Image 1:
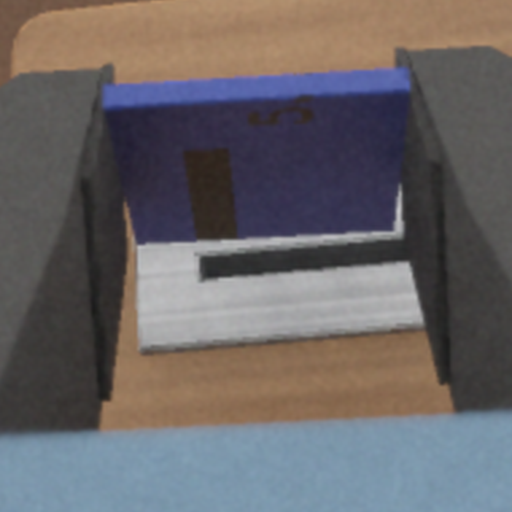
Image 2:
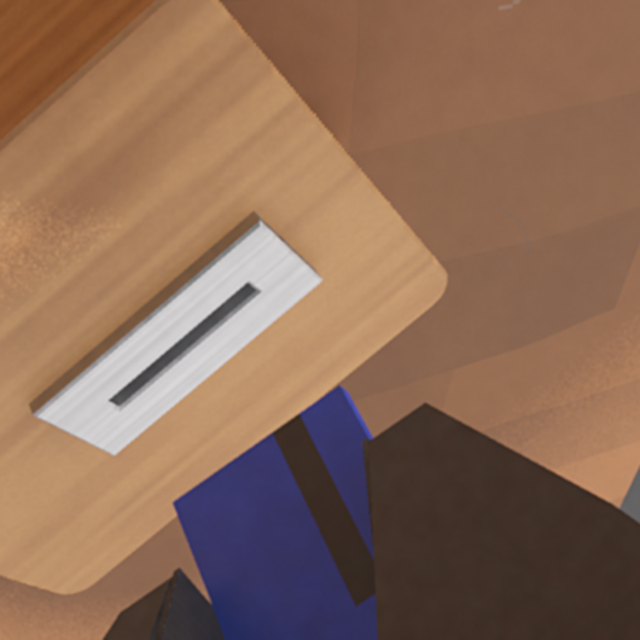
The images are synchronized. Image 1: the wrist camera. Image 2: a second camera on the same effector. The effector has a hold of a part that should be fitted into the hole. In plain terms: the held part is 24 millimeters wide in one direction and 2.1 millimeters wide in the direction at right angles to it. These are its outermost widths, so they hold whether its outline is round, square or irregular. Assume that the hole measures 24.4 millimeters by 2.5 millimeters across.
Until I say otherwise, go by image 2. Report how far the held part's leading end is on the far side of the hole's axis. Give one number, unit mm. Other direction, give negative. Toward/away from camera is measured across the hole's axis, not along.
-3.8

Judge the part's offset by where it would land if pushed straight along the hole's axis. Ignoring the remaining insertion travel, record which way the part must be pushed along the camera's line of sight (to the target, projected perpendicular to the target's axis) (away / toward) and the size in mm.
Away, 3.8 mm

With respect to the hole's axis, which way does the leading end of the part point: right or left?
Right

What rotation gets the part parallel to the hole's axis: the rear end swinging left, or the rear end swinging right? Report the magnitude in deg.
Right, 3°

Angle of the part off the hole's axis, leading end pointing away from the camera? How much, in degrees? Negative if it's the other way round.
-5

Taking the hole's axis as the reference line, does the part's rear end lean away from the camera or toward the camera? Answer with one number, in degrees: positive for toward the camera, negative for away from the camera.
-5
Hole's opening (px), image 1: (314, 256)
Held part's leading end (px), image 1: (264, 228)
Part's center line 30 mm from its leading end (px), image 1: (256, 97)
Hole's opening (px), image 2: (183, 347)
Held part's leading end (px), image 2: (258, 446)
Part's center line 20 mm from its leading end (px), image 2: (330, 599)
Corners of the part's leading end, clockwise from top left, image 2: (171, 501), (339, 383), (346, 390), (181, 505)
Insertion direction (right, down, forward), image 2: [-0.44, -0.64, 0.63]
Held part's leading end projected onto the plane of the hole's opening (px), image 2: (189, 321)
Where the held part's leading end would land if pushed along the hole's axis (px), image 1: (284, 287)

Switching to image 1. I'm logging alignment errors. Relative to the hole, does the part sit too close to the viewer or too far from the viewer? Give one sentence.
It sits too close to the viewer.

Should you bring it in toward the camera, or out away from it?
Out away from it
